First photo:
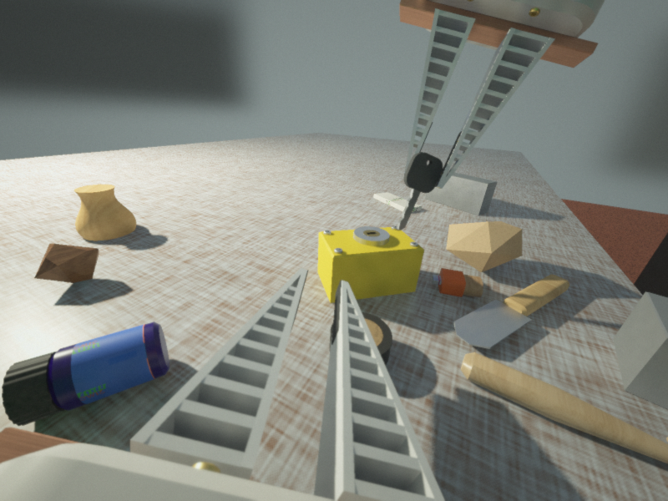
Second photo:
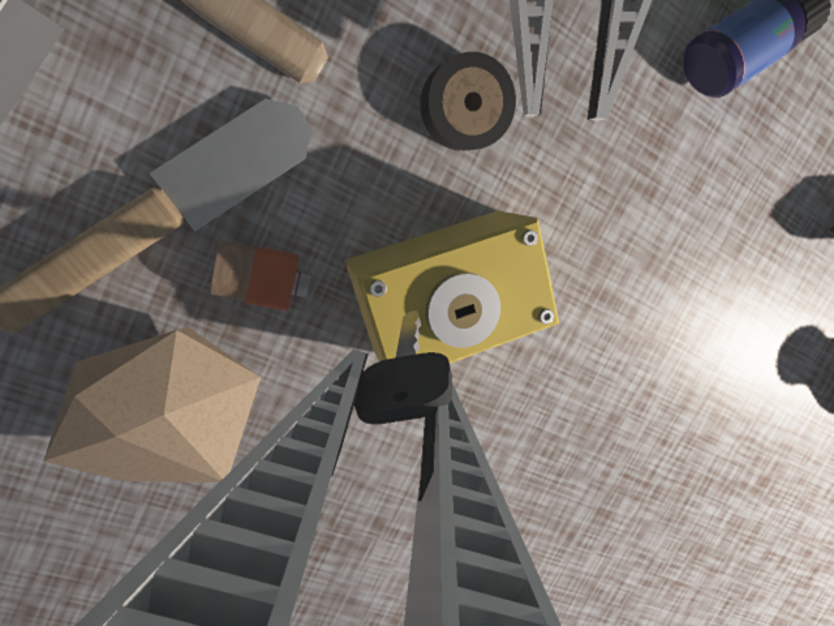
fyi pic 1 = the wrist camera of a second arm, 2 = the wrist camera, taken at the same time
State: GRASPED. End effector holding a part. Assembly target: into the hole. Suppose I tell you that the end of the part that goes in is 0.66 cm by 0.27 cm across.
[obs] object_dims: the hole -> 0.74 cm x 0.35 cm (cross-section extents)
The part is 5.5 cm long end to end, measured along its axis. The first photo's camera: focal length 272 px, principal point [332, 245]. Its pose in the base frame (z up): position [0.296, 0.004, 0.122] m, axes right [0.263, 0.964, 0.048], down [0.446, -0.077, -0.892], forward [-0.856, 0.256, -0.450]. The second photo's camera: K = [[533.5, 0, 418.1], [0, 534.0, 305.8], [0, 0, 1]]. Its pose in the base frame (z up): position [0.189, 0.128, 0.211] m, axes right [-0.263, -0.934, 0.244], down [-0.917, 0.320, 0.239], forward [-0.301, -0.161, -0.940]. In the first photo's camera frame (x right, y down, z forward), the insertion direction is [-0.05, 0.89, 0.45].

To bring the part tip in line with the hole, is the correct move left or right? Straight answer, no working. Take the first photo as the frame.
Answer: Left
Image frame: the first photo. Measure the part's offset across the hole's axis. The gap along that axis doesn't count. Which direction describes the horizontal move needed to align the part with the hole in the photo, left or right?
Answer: Left
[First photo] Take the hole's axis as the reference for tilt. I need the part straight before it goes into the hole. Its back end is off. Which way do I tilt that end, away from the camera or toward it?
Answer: Toward the camera.
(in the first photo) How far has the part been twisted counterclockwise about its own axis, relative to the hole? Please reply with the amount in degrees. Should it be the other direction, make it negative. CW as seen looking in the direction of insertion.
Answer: -2
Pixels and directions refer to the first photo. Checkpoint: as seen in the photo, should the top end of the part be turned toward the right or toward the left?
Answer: left
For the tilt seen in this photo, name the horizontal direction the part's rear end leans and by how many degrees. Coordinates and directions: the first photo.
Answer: Right, 14°
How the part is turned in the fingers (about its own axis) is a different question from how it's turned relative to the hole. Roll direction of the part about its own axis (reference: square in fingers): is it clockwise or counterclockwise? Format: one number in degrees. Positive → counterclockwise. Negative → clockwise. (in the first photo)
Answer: 31
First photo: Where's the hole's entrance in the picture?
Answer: [371, 233]
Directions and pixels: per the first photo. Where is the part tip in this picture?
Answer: [398, 229]
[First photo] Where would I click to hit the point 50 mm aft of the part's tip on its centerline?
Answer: [428, 162]
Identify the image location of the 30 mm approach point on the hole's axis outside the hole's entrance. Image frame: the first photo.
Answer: [376, 193]
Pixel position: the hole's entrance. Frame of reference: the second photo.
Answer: [465, 311]
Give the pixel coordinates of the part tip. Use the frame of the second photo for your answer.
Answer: [414, 314]
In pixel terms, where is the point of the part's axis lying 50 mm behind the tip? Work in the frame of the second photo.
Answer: [401, 403]
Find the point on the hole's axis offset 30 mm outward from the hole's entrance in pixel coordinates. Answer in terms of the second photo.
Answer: [498, 336]
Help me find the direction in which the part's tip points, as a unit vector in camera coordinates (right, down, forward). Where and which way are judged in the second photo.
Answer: [0.06, -0.42, 0.90]
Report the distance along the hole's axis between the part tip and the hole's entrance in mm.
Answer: 4.6 mm
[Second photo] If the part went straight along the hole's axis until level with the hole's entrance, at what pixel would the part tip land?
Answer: [411, 311]
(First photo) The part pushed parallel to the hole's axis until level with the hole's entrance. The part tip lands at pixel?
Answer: [397, 235]
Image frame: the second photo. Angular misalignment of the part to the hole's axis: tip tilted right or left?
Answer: Right
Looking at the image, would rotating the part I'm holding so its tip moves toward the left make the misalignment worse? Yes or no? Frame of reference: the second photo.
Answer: No
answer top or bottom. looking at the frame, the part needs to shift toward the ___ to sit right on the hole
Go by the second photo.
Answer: bottom
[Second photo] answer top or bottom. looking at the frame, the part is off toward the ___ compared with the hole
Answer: top
